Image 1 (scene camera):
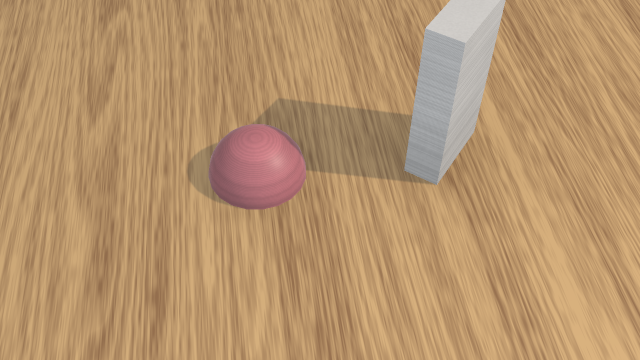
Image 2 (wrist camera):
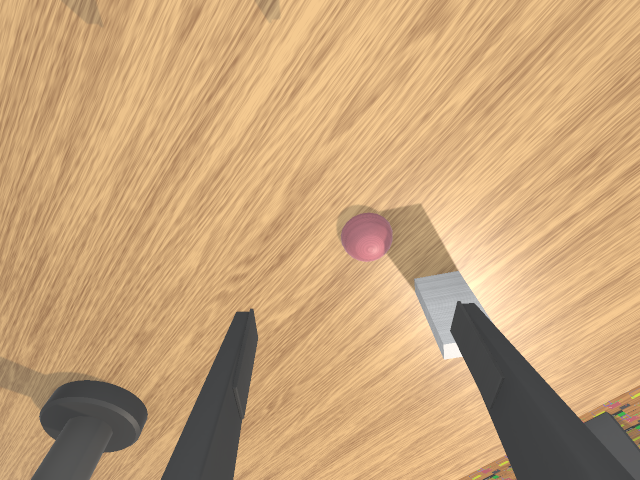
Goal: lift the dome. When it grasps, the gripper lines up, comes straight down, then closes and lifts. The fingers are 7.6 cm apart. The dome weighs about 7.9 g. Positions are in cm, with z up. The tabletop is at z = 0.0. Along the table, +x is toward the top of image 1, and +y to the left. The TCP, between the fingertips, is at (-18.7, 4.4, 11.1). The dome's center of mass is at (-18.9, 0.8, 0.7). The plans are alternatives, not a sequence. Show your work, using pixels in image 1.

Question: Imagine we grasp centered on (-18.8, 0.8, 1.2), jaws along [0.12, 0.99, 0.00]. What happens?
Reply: Open fingertips: (155, 138) and (358, 158)
Their height above the table: 1.2 cm
Way in: clear.
The fingers overlap it by 0.7 cm from their tips.
They meet a corner or a slope.
That's too steep for friction to hold.
Answer: It slips out of the fingers as they lift.

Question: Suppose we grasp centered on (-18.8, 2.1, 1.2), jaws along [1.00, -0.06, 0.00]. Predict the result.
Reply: Open fingertips: (206, 229) and (236, 82)
Their height above the table: 1.2 cm
Way in: clear.
The fingers overlap it by 0.6 cm from their tips.
They meet a corner or a slope.
That's too steep for friction to hold.
Answer: It slips out of the fingers as they lift.
